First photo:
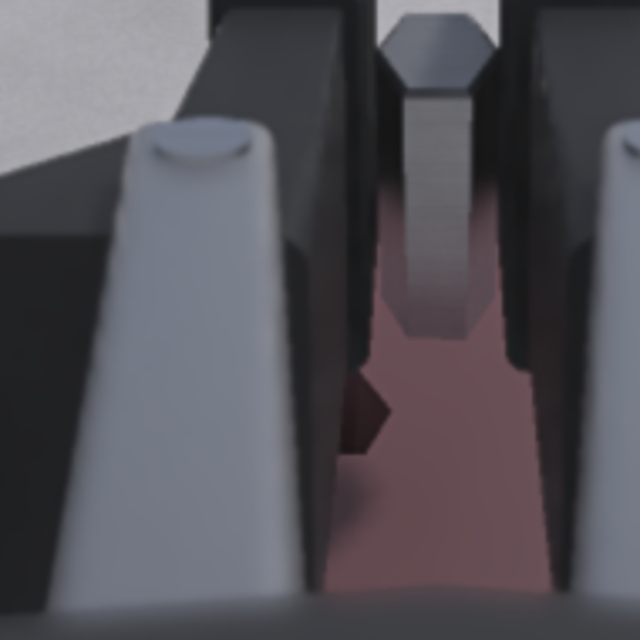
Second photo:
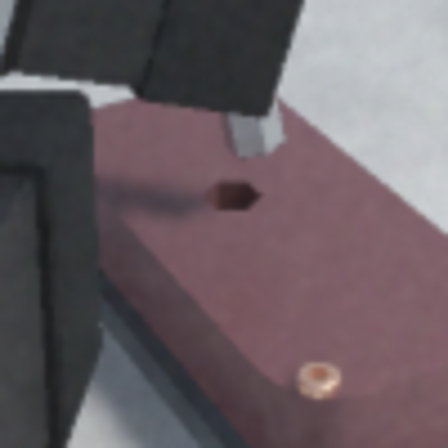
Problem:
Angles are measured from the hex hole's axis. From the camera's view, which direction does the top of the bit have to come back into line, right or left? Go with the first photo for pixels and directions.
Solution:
Right
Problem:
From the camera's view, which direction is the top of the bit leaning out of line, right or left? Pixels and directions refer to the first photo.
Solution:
Left
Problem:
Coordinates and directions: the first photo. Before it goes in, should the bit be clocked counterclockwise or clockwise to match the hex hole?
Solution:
counterclockwise
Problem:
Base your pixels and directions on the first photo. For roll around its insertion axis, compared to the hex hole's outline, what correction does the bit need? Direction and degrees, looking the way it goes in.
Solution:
Counterclockwise 5°
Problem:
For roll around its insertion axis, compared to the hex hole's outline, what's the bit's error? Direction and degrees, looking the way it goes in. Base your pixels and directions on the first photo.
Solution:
Clockwise 5°
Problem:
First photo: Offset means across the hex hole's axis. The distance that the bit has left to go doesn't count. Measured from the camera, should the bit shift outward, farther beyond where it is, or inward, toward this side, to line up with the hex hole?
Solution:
Inward
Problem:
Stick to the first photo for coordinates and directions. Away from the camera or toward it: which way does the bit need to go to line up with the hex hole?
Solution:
toward
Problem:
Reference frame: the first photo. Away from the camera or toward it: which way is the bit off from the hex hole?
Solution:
away
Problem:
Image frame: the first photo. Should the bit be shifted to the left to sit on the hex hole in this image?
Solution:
Yes
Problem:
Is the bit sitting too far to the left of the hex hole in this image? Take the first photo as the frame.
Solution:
No
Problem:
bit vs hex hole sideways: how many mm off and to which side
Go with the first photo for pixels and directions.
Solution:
7.8 mm, right
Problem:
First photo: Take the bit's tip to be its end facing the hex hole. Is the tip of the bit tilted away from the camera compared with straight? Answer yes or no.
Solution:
yes
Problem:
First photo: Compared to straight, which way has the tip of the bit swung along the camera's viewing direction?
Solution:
Away from the camera
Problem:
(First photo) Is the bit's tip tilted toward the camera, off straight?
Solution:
No.
